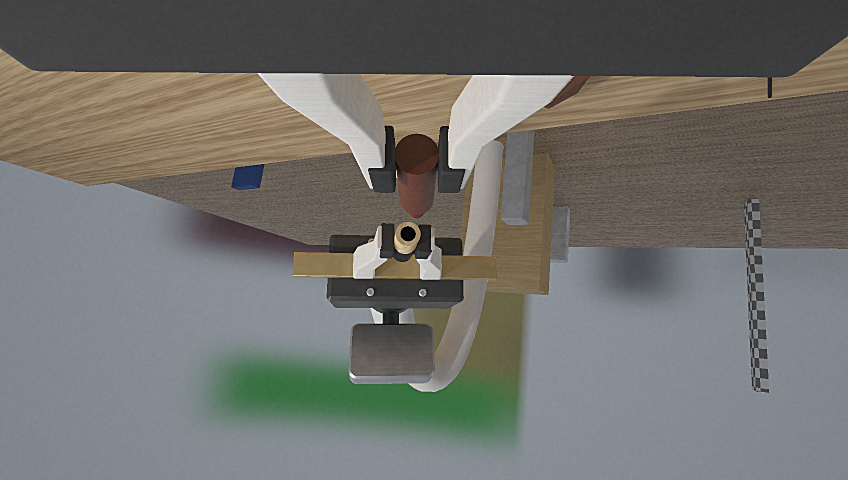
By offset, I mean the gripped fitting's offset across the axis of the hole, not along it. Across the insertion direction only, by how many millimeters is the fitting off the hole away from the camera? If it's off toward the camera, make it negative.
+4 mm
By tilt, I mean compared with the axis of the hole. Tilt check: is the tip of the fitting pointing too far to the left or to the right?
right
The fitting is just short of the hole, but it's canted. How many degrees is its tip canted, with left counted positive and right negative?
-5°
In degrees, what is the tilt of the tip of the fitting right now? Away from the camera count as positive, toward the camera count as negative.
+2°
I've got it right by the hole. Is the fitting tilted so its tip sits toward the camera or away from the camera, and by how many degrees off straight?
Tip away from the camera, 2°
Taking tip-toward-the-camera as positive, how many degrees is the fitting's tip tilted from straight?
-2 degrees
